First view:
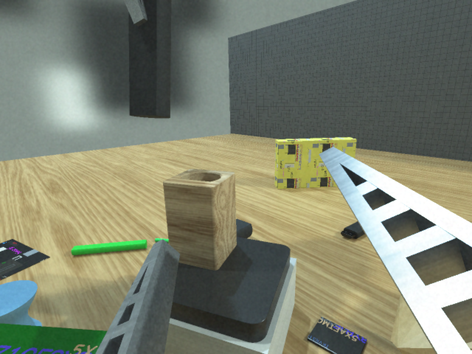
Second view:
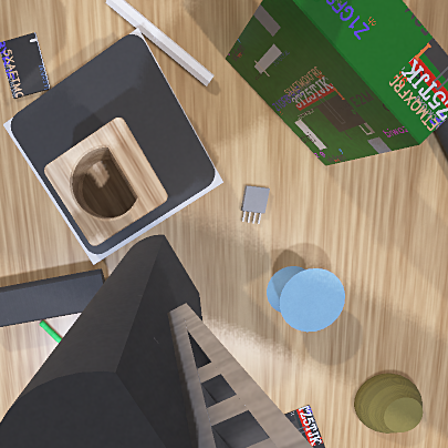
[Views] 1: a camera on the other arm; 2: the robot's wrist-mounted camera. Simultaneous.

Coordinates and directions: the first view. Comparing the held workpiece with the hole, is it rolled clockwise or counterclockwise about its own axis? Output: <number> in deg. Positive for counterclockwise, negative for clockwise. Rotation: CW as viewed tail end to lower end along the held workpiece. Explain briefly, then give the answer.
Across its lower end, its midline runs from (134, 116) to (166, 116)
Matched to the hole, that would run from (134, 116) to (166, 116)
So it's rolled about 0°
So: 0
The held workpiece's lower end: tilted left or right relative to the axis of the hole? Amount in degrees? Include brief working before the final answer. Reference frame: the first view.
Lower end at (150, 116)
50 mm back along its center line: (150, 39)
If it were straight, that would be at (141, 35)
The difference has a component of 7.4 px right
At about 1.62 px/mm, that's 7.4 / 1.62 = 4.6 mm
Its tail end leans asin(4.6 / 50) = 5° that way, so its lower end points left
So: Left, 5 deg
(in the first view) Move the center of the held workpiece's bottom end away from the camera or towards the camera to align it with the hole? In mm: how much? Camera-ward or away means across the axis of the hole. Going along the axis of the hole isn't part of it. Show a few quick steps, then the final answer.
Lower end at (150, 116), hole at (200, 176)
Gap along the axis ≈ 39.5 mm
Pushed straight in, it lands at (156, 172)
Its miss has a component of 7.4 px away from the camera
Scale that way ≈ 0.36 px/mm
Offset = 7.4 / 0.36 = 20.6 mm
So: Towards, 20.6 mm
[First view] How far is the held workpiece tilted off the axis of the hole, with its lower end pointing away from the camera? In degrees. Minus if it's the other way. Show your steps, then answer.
If it were straight, the held workpiece would be seen about 87° from end-on
It's seen about 94° from end-on
Its tail end leans 94 - 87 = 7° away from the camera, so its lower end points towards the camera
So: -7
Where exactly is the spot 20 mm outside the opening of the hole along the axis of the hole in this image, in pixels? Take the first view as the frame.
(198, 147)
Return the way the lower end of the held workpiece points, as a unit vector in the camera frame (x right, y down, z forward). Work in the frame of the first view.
[-0.04, 0.99, 0.13]
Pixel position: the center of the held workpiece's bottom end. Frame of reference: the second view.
(161, 276)
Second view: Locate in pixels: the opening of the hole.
(106, 183)
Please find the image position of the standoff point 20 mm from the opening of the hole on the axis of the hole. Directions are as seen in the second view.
(103, 180)
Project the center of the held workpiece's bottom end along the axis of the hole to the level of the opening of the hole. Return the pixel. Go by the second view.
(153, 261)
